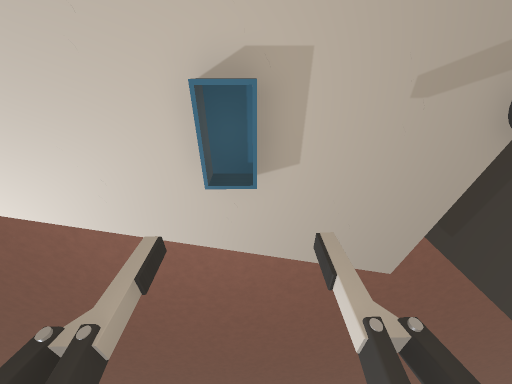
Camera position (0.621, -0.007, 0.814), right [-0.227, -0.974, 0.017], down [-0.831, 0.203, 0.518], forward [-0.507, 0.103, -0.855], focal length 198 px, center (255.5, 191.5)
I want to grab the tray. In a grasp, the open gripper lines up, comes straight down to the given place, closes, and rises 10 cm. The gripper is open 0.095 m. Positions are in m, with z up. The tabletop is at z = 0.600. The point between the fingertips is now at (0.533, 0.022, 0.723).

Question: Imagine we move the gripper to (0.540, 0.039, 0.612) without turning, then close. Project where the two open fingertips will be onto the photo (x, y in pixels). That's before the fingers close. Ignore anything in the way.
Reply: (185, 167) and (271, 166)

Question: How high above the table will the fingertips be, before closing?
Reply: 0.012 m

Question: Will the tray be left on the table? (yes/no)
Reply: no

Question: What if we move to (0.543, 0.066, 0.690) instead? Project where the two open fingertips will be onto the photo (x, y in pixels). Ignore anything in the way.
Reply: (121, 213) and (245, 210)

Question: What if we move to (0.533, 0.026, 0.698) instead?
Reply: (172, 220) and (300, 217)

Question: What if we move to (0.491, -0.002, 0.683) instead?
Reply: (227, 239) and (333, 236)

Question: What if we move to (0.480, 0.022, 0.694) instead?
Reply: (204, 261) and (310, 258)
